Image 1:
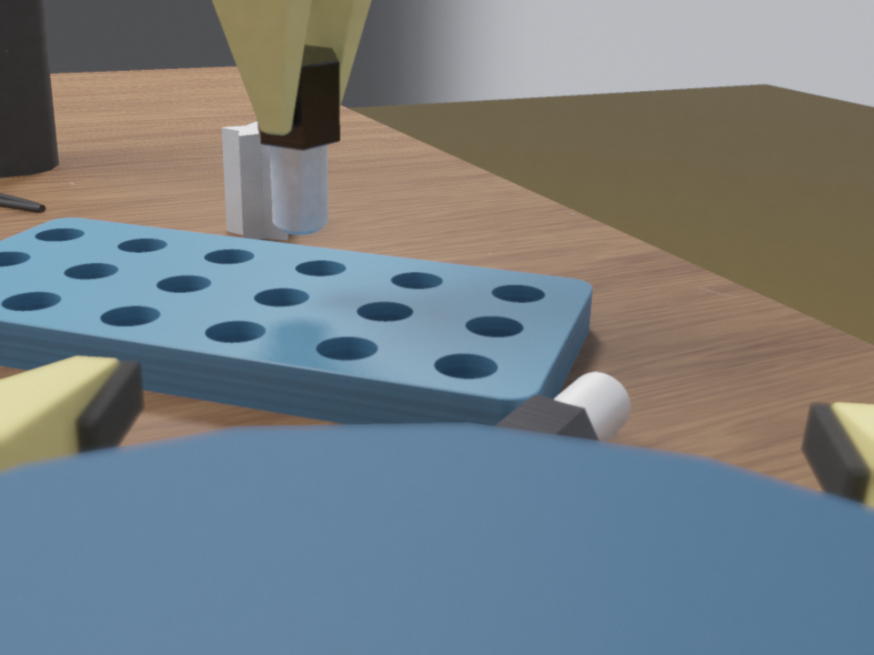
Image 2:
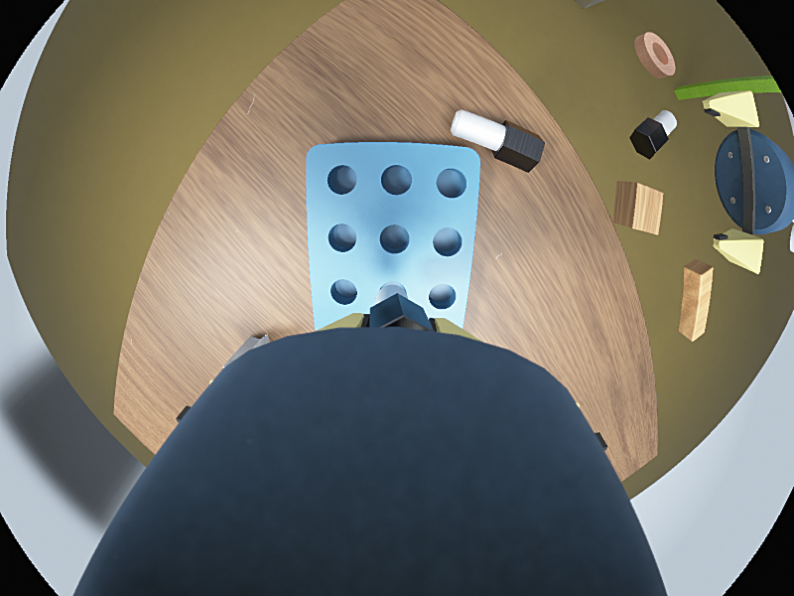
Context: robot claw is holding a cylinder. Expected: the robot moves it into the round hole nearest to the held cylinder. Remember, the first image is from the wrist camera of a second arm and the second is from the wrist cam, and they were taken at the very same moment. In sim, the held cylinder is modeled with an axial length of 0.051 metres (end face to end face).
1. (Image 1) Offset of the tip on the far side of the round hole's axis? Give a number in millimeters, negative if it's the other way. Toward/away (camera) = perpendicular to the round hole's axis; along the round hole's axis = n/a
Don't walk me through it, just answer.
-3

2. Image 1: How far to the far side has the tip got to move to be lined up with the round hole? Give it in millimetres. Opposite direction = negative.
+3

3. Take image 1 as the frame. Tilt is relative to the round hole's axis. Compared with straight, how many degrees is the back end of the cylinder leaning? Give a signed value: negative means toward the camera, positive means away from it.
-8°

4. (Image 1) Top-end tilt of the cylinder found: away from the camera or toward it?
The top end is tilted 8° toward the camera.
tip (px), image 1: (300, 226)
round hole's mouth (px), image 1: (281, 297)
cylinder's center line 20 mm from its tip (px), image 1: (299, 162)
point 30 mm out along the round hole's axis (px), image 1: (278, 202)
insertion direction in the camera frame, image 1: [-0.03, 0.93, 0.37]
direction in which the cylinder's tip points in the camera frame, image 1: [-0.04, 0.87, 0.49]
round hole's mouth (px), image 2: (392, 294)
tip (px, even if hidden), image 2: (391, 298)
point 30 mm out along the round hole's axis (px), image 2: (389, 316)
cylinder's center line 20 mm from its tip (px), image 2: (394, 313)
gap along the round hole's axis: 23 mm
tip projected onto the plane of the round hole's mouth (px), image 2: (393, 283)
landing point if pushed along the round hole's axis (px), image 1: (302, 300)

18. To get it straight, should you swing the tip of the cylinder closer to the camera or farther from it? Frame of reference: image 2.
closer

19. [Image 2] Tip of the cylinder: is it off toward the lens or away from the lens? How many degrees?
Away from the lens, 4°
